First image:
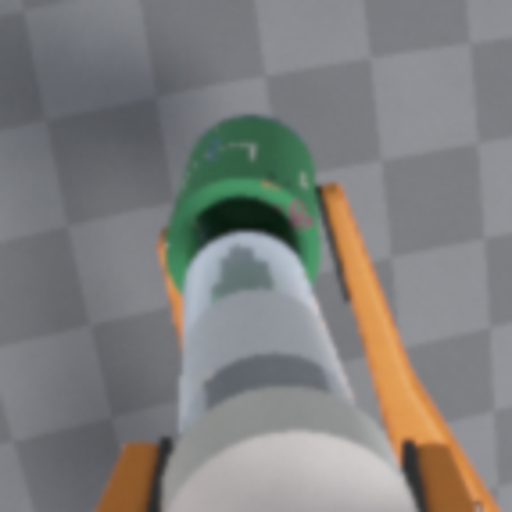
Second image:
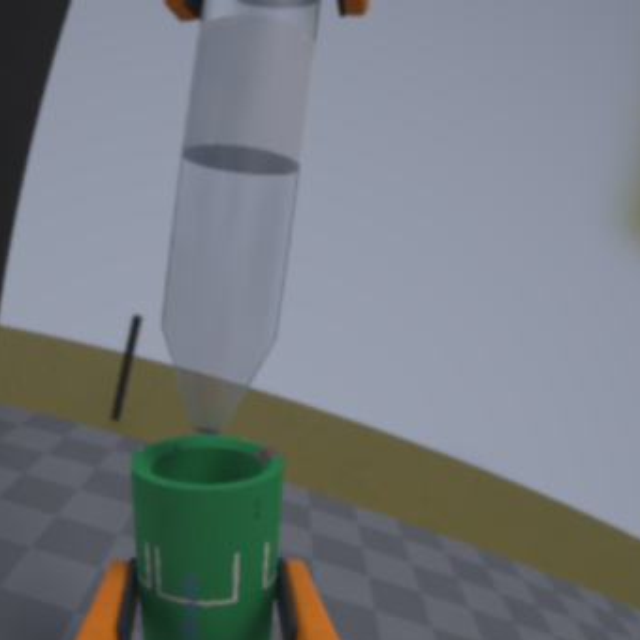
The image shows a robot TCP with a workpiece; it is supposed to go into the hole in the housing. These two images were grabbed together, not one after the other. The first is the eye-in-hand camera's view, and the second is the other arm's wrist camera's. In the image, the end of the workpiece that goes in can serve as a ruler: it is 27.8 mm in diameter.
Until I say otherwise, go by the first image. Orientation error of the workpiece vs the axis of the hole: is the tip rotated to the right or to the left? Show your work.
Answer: Tip at (240, 264)
50 mm back along its center line: (252, 330)
If it were straight, that would be at (230, 357)
The difference has a component of 18.6 px to the right
At about 5.01 px/mm, that's 18.6 / 5.01 = 3.7 mm
Its tail end leans asin(3.7 / 50) = 4° that way, so its tip points to the left
Answer: Left

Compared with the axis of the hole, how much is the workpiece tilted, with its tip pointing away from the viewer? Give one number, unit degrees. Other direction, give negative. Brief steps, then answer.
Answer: If it were straight, the workpiece would be seen about 22° from end-on
It's seen about 16° from end-on
Its tail end leans 22 - 16 = 6° toward the viewer, so its tip points away from the viewer
Answer: 6

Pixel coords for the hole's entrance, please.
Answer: (242, 253)

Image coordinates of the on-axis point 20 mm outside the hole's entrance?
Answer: (238, 284)

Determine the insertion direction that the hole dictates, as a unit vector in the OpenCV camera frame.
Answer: [-0.02, -0.51, 0.86]

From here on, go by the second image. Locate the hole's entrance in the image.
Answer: (207, 458)

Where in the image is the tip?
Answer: (207, 431)

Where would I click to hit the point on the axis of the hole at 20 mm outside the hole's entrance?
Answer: (207, 382)

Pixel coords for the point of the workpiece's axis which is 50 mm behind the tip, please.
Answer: (232, 230)

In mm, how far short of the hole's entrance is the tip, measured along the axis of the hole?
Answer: 7.4 mm

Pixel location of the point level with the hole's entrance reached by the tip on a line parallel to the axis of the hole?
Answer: (207, 458)

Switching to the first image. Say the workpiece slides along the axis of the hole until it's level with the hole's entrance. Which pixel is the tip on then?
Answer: (242, 253)

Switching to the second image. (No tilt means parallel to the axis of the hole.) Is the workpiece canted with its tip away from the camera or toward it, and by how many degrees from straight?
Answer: Tip toward the camera, 5°
